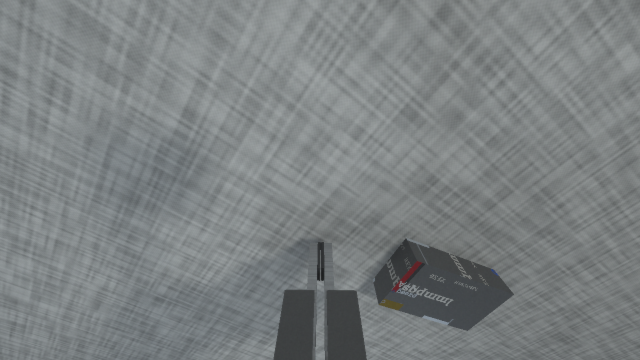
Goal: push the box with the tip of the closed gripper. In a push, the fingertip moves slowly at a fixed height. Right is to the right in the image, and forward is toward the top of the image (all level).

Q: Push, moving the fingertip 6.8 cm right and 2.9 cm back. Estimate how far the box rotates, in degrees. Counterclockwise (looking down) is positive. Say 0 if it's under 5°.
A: 0

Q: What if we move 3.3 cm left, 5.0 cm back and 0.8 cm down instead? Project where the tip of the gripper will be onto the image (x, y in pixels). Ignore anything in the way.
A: (278, 287)
